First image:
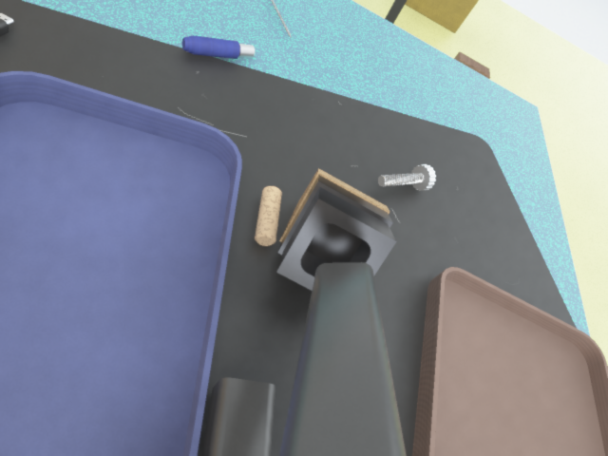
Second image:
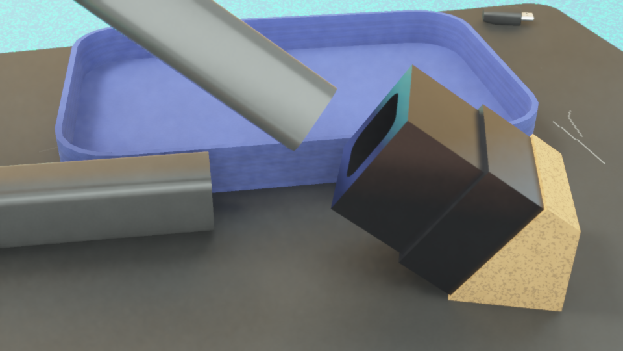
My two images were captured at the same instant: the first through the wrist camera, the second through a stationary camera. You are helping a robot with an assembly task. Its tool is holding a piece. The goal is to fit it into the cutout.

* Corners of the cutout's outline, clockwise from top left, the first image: (324,218), (376,246), (346,293), (295,267)
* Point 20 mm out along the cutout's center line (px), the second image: (320,99)
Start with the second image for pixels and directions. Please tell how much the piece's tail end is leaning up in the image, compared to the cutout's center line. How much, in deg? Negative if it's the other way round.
1
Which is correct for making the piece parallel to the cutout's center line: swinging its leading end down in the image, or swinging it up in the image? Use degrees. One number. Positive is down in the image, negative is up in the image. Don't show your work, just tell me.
-1
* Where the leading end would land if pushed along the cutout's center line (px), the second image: (363,153)
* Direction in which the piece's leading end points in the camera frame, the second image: [0.82, 0.56, 0.15]
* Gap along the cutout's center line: 19.3 mm
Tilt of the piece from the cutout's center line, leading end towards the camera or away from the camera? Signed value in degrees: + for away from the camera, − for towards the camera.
-3
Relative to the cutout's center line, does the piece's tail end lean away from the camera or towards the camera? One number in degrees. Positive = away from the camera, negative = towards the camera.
3
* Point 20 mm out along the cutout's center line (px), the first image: (336,275)
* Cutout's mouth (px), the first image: (335,257)
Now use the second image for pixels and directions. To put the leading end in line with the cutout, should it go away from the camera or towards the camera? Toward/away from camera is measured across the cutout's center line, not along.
Away
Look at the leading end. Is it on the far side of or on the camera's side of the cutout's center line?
Camera's side
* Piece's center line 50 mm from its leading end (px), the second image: (174,23)
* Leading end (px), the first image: (344,289)
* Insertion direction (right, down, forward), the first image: [0.06, -0.28, 0.96]
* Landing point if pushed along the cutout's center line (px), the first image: (343,270)
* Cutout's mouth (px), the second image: (372,134)
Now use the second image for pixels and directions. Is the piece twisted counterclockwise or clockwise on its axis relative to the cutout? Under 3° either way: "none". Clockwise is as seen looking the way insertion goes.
Counterclockwise
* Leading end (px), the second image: (312,119)
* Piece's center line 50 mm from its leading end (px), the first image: (344,361)
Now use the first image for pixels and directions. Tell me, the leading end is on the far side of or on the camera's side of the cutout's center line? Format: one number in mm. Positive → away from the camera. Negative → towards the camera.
6.8
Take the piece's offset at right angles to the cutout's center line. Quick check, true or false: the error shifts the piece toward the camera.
False
